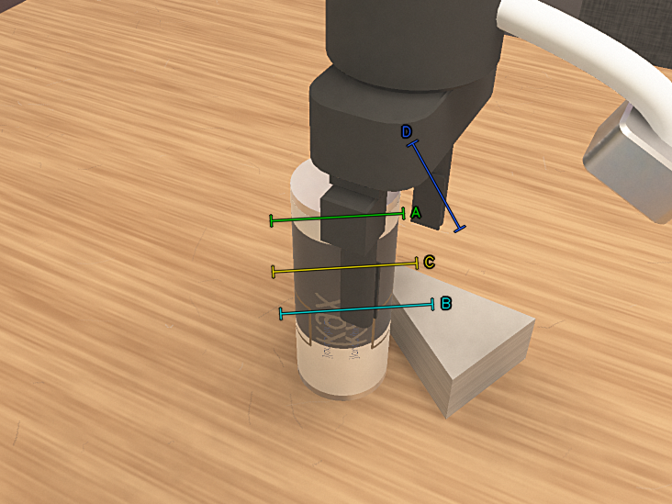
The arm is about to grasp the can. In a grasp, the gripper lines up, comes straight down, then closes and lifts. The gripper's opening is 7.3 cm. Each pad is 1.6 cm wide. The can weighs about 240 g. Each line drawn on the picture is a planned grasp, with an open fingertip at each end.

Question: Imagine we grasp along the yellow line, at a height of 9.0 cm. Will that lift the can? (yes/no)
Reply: yes
